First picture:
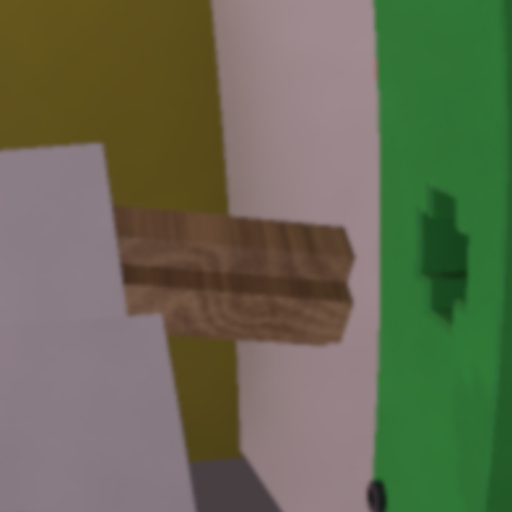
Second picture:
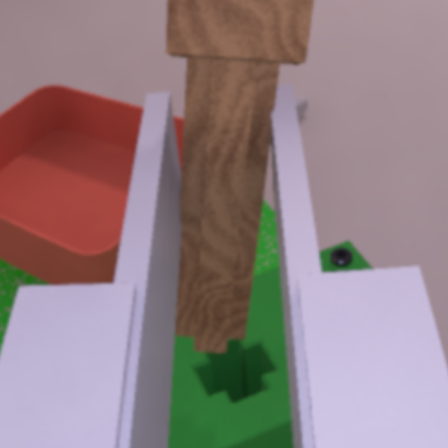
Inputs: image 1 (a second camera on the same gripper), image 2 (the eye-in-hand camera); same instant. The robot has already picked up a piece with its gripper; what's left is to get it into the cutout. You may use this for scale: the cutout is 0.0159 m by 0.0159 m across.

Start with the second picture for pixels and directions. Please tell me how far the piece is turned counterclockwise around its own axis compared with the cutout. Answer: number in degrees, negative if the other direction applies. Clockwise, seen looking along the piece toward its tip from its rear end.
-23
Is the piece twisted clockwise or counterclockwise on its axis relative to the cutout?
clockwise
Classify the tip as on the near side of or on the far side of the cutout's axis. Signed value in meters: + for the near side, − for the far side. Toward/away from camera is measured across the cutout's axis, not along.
-0.0014
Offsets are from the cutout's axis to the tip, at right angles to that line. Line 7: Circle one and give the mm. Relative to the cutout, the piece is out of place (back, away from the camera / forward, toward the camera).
Back, away from the camera, 1.4 mm
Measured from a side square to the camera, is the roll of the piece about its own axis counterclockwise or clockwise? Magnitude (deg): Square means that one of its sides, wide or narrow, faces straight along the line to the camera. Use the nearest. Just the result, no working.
counterclockwise, 3°
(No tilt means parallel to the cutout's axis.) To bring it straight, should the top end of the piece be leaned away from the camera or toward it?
Lean it 3 degrees toward the camera.
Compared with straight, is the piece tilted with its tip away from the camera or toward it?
It's tilted with its tip toward the camera.
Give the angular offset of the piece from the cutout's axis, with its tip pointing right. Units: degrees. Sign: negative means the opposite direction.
-9
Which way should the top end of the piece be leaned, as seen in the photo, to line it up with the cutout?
Left
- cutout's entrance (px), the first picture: (439, 257)
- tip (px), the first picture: (336, 287)
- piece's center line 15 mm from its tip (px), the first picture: (219, 277)
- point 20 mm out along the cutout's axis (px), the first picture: (286, 269)
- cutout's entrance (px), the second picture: (235, 367)
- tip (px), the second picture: (210, 326)
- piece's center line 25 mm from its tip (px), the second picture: (218, 230)
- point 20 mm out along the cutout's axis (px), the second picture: (228, 306)
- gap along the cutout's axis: 0.0130 m
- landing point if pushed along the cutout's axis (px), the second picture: (215, 364)
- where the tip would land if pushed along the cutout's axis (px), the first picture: (431, 279)
